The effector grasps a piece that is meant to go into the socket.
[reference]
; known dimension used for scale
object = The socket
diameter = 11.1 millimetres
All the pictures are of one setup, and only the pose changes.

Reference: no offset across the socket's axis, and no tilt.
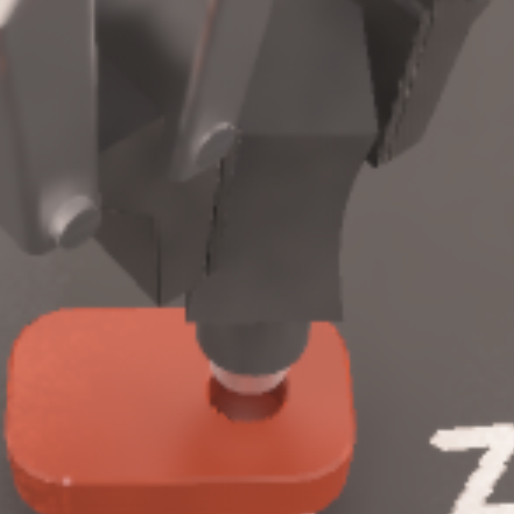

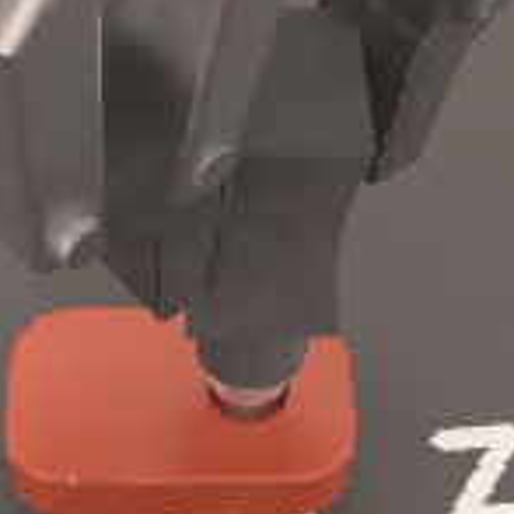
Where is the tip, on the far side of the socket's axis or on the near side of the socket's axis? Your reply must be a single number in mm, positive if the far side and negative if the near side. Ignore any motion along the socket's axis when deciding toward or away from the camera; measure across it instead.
0.0
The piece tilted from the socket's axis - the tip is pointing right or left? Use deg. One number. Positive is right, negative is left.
0

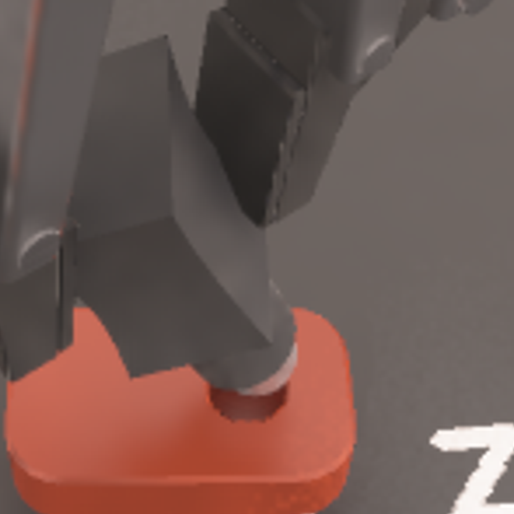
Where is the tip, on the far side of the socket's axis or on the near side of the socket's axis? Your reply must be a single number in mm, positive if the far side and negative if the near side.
1.3
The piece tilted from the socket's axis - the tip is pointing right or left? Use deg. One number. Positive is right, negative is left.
23

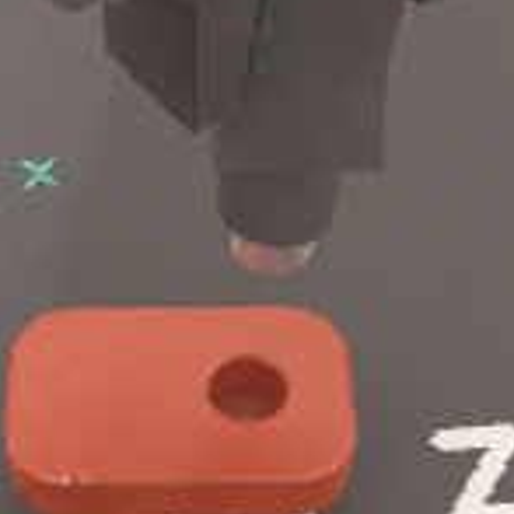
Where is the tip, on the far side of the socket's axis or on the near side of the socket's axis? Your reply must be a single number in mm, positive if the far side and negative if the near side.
5.8
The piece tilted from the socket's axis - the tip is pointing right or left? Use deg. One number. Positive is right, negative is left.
-2

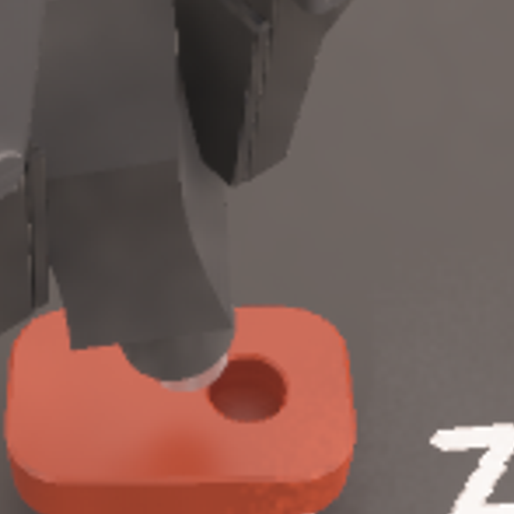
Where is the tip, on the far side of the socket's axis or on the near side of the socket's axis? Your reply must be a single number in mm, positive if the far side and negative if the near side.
-4.4
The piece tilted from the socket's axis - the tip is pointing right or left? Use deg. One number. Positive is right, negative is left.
12

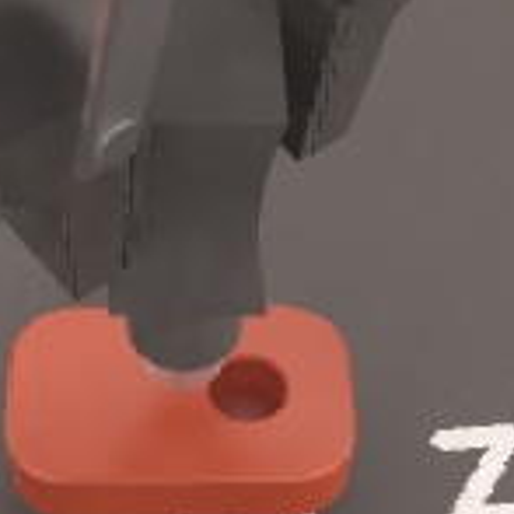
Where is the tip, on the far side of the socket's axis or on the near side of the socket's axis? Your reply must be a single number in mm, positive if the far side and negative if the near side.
-1.1
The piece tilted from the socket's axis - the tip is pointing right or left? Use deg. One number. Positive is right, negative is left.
0

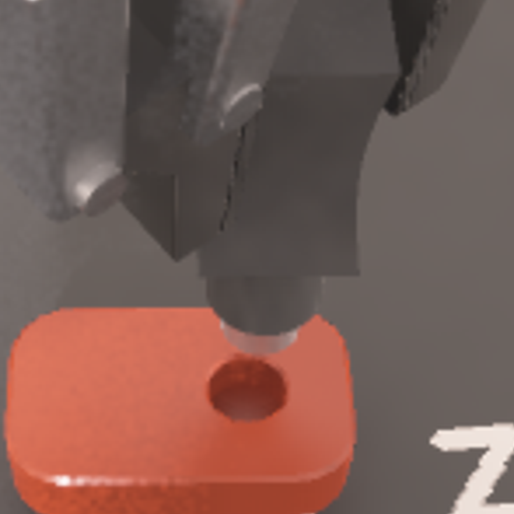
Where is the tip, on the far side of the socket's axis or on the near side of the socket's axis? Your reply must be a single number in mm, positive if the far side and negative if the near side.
2.2
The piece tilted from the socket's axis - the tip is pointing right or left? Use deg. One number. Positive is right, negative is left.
0
